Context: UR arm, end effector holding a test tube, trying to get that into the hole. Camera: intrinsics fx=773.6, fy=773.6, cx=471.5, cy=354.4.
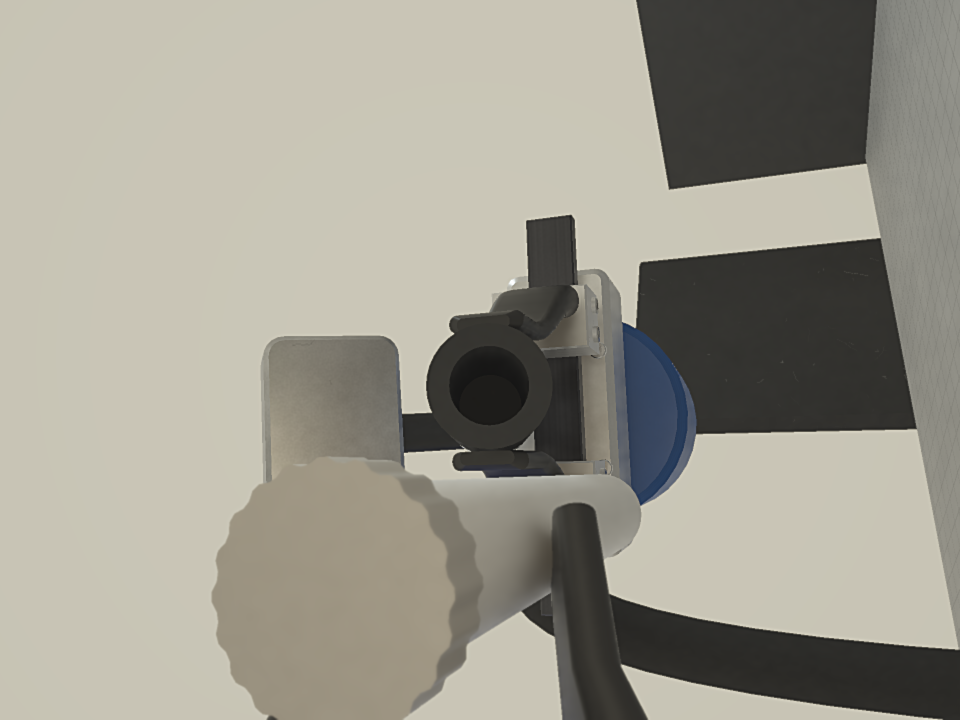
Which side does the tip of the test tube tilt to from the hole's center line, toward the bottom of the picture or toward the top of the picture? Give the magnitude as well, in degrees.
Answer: 1 deg up
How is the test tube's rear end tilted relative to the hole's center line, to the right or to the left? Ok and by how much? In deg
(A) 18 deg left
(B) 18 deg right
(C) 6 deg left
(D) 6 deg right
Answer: A
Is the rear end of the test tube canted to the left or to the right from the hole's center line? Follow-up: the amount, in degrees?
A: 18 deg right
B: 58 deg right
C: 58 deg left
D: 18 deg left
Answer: D
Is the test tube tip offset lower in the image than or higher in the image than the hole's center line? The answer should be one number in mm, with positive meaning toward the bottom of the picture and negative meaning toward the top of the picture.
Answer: 24.5
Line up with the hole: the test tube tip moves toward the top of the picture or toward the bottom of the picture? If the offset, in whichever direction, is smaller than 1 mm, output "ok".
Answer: up
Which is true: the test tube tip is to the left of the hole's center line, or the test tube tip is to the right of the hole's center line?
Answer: right
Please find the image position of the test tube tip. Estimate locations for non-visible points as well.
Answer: (603, 512)
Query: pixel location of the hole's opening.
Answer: (489, 385)
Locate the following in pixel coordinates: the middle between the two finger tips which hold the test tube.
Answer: (463, 546)
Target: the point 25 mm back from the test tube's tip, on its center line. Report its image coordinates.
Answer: (574, 521)
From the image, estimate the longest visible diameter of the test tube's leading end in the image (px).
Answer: 71
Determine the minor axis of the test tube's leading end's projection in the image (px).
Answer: 67
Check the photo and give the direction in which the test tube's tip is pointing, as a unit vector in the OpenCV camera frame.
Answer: [0.34, 0.14, 0.93]
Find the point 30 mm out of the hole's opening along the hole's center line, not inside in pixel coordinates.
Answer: (487, 363)
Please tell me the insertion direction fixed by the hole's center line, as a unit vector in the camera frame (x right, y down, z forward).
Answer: [0.03, 0.16, 0.99]
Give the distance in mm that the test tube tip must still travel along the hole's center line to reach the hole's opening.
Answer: Hard to tell from nearly end-on: about 0 to 14 mm. A look from the side would settle it.
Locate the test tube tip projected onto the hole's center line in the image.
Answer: (488, 382)
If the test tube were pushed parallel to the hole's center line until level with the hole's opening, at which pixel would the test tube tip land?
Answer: (599, 511)
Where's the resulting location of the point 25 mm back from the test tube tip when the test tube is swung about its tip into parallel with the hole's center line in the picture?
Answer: (625, 520)
